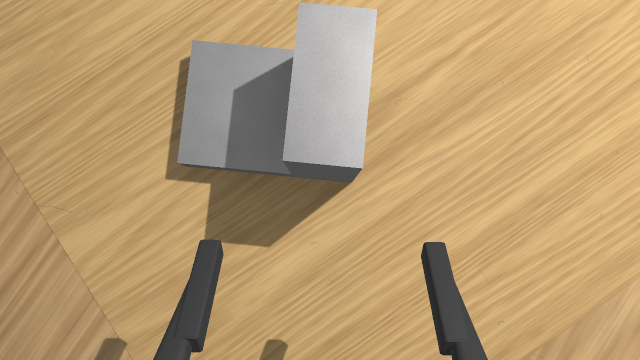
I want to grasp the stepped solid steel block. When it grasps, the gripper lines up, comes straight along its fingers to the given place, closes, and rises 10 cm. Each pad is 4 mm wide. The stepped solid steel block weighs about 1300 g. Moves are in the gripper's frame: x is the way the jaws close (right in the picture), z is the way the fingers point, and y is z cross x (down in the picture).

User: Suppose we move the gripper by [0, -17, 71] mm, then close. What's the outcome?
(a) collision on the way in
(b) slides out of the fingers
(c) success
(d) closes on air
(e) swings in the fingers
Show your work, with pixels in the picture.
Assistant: Open fingertips: [246, 83] and [400, 84]
Their height above the table: 51 mm
Way in: clear.
The fingers overlap it by 22 mm from their tips.
Width at the pads: 30 mm
Once gripped, the pads press on it head-on.
Weight: about 1300 g
Center of mass: [301, 106]
The pads can hold that.
Answer: c
